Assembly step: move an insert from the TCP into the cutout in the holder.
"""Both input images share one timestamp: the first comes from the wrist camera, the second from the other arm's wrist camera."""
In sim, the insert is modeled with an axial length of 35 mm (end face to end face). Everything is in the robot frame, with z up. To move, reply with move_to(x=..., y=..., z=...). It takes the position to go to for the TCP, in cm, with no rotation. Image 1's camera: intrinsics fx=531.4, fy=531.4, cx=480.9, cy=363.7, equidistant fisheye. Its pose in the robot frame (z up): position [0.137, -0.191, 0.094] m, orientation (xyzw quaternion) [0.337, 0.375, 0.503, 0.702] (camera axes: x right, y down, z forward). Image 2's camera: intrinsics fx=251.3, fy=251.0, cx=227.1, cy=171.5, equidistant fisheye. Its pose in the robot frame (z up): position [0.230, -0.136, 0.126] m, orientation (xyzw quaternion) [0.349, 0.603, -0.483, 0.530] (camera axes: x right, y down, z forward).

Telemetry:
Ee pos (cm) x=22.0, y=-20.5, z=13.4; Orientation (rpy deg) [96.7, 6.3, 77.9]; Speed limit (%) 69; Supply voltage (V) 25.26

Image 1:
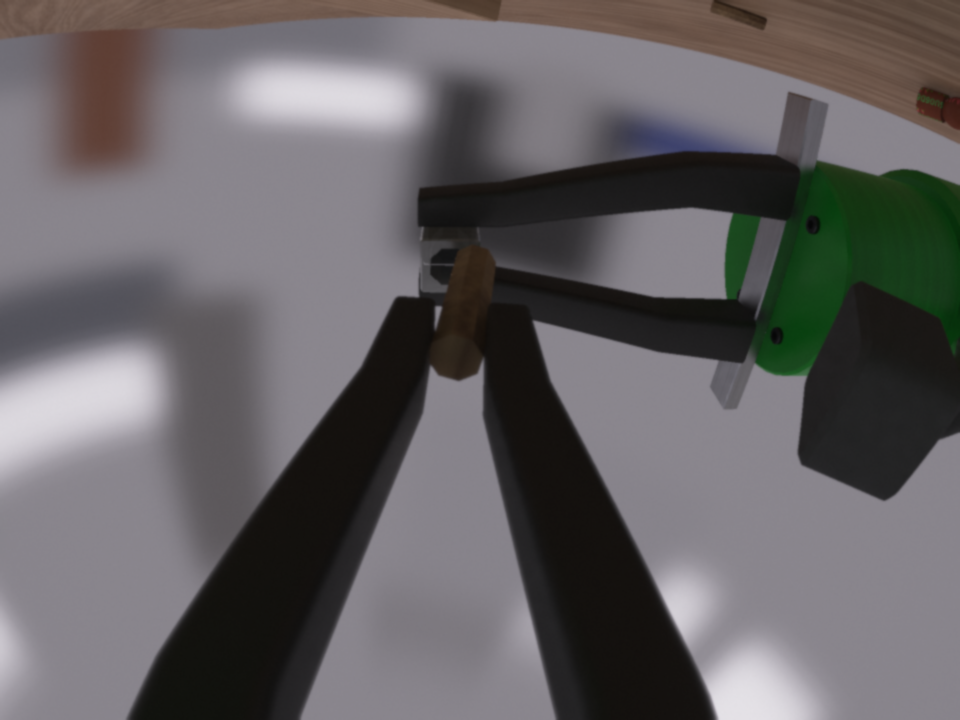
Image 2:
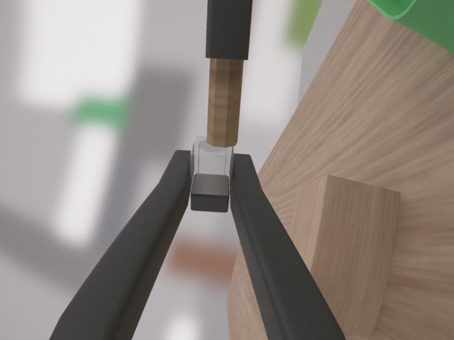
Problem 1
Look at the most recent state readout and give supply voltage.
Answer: 25.26 V

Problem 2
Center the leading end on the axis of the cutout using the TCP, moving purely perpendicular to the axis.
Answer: move_to(x=21.9, y=-21.0, z=13.8)
